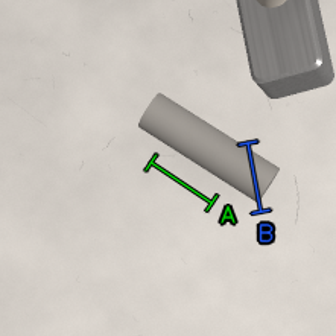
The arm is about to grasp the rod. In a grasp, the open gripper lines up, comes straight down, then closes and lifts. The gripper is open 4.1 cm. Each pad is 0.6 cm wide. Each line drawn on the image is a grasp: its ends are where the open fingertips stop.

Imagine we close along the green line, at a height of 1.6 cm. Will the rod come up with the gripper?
No
